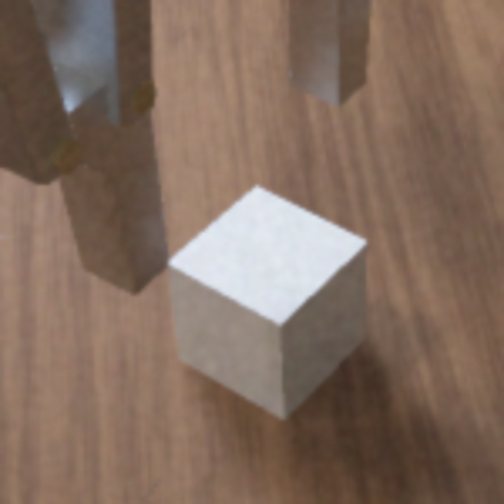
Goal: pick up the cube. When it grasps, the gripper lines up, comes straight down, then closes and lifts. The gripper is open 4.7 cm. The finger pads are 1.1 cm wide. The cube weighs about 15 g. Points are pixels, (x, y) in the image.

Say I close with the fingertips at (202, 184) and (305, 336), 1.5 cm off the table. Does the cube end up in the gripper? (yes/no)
no
